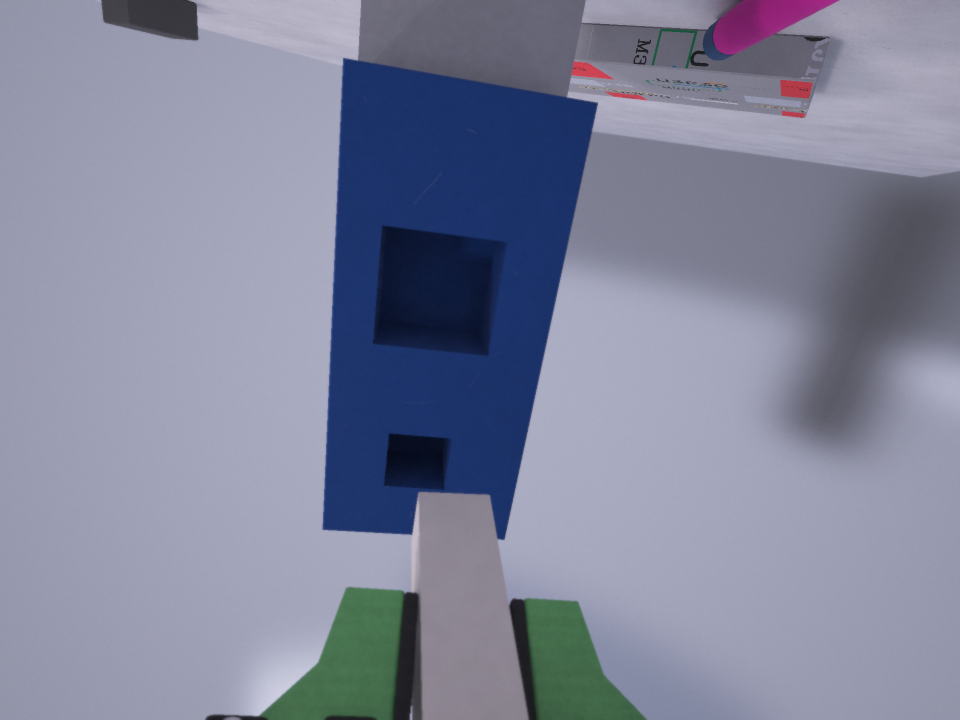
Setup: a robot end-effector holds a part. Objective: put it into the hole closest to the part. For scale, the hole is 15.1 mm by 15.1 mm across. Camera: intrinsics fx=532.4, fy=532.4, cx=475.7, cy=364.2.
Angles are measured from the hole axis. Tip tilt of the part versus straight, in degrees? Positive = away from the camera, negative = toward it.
-7.5°
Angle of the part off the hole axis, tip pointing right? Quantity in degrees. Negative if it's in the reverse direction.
-1.1
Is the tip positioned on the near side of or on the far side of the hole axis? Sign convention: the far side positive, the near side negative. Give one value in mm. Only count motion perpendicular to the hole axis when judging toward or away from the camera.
-1.4
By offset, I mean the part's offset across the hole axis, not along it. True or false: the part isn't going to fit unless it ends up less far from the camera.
False
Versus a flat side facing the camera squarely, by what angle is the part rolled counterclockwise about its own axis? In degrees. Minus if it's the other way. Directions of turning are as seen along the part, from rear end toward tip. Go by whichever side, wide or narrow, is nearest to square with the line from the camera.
-11.0
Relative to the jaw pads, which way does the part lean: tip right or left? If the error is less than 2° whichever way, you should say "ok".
left
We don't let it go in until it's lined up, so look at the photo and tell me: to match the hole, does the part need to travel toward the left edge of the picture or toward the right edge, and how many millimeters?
Toward the left edge, 6.9 mm
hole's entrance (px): (417, 462)
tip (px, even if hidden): (449, 515)
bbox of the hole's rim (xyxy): [383, 433, 452, 489]
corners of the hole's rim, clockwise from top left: (388, 433), (452, 438), (444, 489), (383, 485)
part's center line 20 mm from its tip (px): (456, 601)
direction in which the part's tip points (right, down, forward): [-0.10, -0.52, 0.85]
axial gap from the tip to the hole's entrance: 21.6 mm
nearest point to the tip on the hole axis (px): (416, 522)
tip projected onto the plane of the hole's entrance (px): (445, 456)
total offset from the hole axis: 7.0 mm
